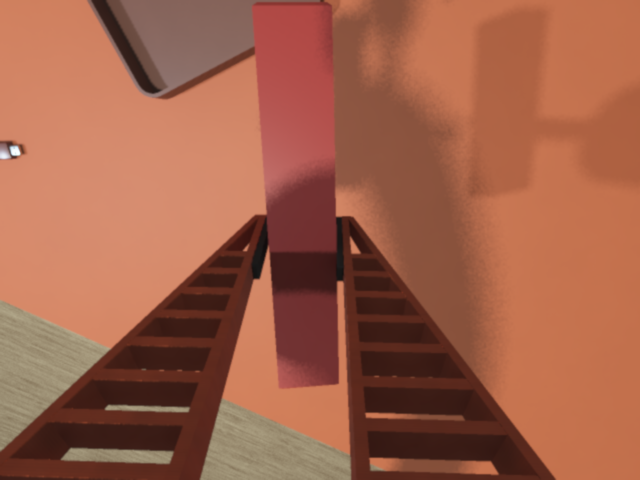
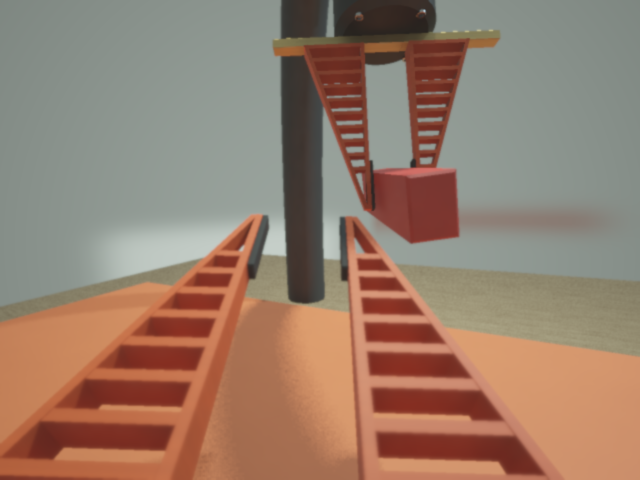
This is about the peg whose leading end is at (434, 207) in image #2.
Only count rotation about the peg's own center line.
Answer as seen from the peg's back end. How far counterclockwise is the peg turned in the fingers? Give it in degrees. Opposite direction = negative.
-6
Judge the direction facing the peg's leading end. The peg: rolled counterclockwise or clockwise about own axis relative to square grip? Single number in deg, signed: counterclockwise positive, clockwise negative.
6
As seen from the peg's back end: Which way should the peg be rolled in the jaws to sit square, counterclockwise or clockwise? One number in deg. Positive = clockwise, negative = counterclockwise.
-6
